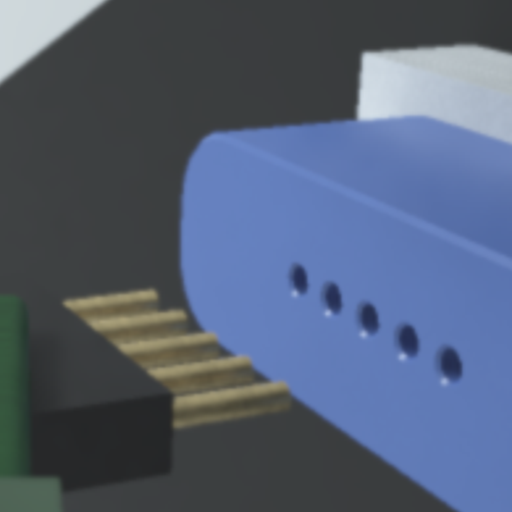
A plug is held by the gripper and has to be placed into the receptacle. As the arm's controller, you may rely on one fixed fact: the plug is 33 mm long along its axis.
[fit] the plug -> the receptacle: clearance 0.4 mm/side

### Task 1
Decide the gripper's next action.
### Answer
It's lined up and straight, so slide it straight in.
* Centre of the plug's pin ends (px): [213, 345]
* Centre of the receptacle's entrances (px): [367, 320]
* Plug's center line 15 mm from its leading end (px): [95, 362]
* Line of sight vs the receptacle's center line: 57 degrees
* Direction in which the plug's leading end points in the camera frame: [0.93, -0.13, 0.34]
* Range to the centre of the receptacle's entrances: 18.2 cm
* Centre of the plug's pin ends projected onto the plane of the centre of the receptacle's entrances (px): [366, 323]
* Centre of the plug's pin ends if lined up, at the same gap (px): [213, 342]
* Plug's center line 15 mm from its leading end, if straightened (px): [95, 362]
